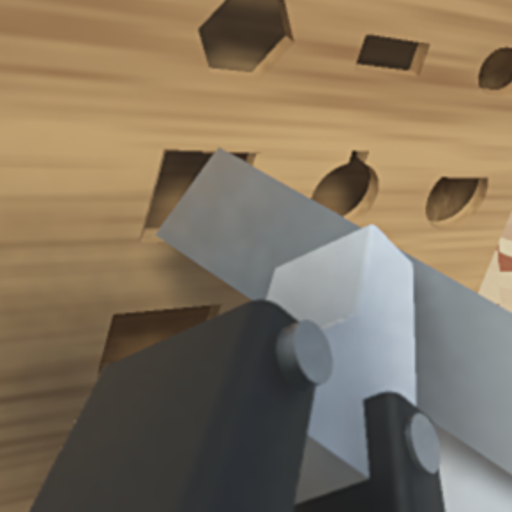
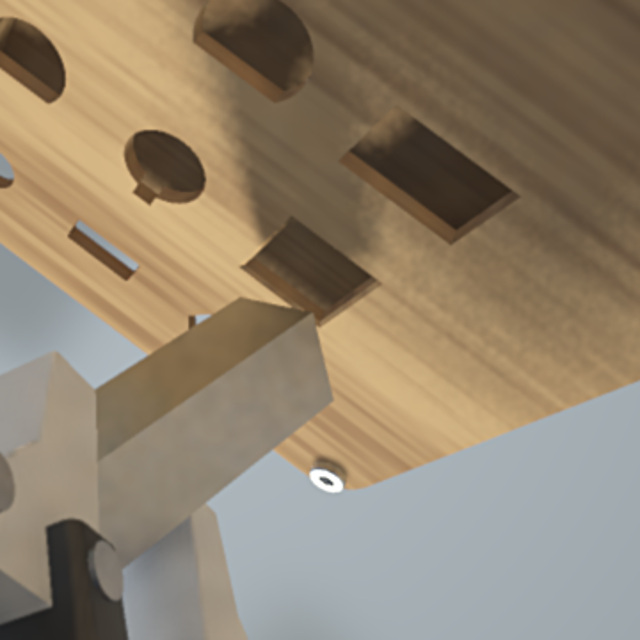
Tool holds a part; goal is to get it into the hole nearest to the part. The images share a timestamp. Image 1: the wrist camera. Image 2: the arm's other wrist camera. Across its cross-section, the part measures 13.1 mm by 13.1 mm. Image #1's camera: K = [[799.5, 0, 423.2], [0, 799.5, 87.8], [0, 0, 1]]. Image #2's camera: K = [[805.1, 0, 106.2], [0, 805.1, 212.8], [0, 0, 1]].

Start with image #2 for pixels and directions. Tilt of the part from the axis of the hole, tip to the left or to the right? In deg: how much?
Right, 22°

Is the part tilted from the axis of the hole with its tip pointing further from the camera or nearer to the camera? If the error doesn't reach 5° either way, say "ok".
ok

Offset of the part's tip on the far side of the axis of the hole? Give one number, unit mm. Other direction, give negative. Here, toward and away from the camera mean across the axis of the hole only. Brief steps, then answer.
Image #2: tip at (285, 347), hole at (306, 274)
Image #1: tip at (212, 208), hole at (201, 196)
Let g be the gap along the axis, d the offset away from image #2's camera, and s the offset to the right in image #2
s ≈ 1.8 mm
In image #2 it looks 10.1 mm out along the axis: 0.75 g + 0.66 d - 0.01 s = 10.1
In image #1 it looks 2.1 mm out along the axis: 0.62 g - 0.71 d - 0.34 s = 2.1
Solving: g = 9.5 mm, d = 4.5 mm
Answer: 4.5

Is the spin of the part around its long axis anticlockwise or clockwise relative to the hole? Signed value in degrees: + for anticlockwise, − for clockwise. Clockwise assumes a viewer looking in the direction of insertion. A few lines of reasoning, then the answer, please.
Across its tip, its midline runs from (274, 304) to (296, 388)
Matched to the hole, that would run from (256, 307) to (315, 387)
So it's rolled about 35° clockwise
Answer: -35

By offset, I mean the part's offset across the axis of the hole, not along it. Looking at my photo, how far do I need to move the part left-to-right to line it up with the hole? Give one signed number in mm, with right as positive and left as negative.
-1.8 mm

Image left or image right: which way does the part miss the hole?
Image right

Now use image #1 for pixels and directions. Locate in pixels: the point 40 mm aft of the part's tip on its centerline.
(466, 365)

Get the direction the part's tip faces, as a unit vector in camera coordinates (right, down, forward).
[-0.81, -0.36, 0.45]

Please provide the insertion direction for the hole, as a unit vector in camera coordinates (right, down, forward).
[-0.55, -0.41, 0.72]

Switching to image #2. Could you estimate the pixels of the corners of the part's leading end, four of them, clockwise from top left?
(240, 296), (312, 312), (334, 400), (261, 377)

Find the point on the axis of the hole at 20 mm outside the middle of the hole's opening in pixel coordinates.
(251, 381)

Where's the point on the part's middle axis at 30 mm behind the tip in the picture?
(117, 466)

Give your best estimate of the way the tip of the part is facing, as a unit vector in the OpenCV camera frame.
[0.77, -0.38, 0.51]

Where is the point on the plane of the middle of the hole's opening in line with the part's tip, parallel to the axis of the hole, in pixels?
(309, 299)

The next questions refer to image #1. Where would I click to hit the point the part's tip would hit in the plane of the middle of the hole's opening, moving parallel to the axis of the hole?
(188, 173)
